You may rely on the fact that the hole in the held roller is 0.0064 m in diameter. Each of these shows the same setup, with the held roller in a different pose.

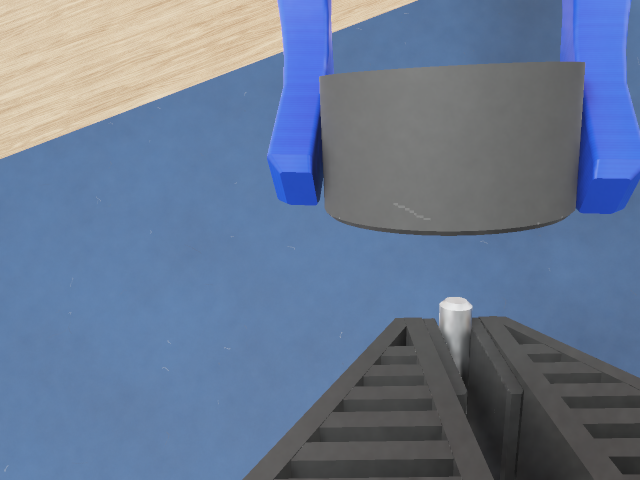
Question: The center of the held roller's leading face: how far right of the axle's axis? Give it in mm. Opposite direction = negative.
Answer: -3

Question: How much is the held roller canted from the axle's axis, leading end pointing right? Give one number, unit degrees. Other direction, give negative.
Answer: 2
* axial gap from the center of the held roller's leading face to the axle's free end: 16 mm

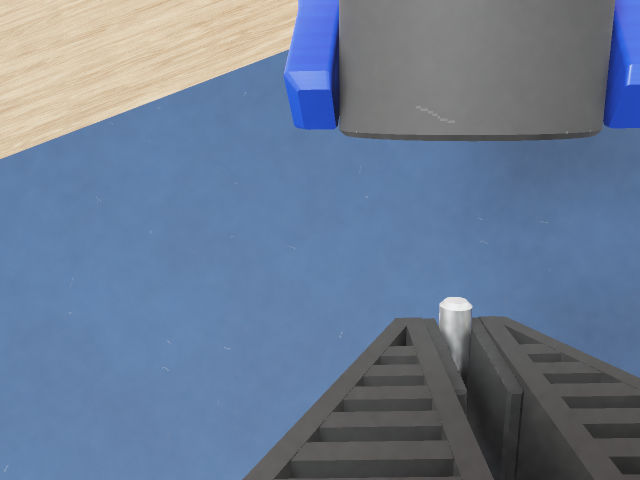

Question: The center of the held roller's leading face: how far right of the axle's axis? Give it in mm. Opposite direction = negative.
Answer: 0

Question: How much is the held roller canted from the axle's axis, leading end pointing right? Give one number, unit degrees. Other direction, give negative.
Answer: 0
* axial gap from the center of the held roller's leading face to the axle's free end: 28 mm

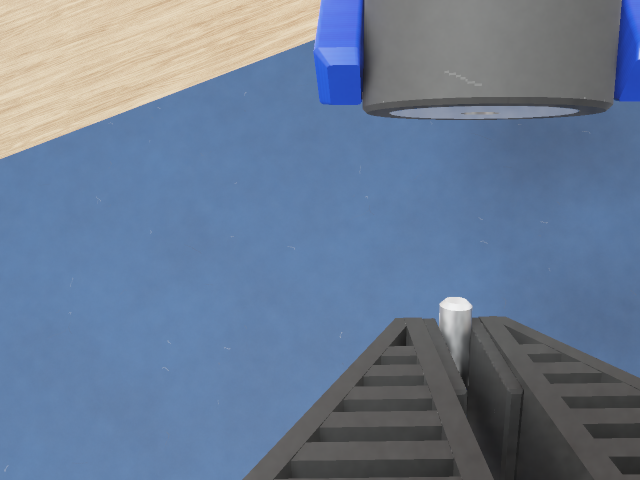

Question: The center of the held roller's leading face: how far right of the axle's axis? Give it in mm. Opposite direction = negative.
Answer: 2

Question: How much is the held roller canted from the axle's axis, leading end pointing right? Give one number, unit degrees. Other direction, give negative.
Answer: 0
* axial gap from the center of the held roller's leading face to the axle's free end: 31 mm

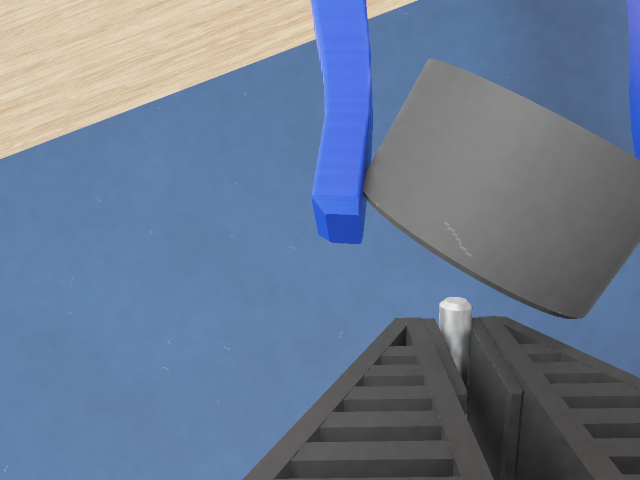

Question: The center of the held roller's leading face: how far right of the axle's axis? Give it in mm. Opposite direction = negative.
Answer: 1

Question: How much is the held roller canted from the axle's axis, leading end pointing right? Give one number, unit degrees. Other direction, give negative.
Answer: -28
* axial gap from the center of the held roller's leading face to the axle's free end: 10 mm

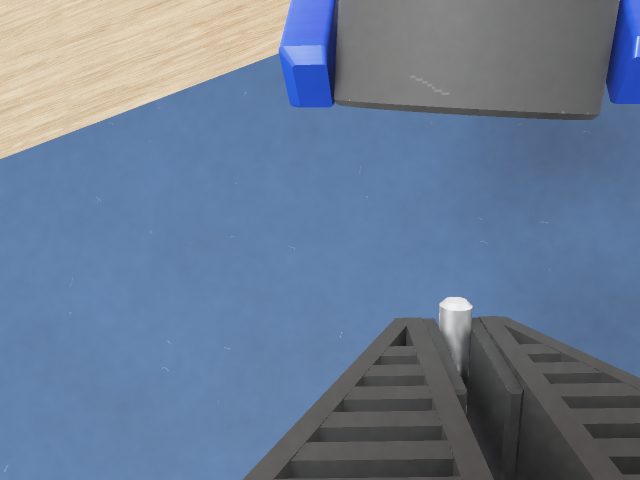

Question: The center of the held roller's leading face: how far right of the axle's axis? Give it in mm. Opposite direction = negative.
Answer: -1

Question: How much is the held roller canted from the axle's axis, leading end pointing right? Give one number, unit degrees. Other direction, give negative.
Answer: -4
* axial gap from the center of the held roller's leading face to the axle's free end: 31 mm
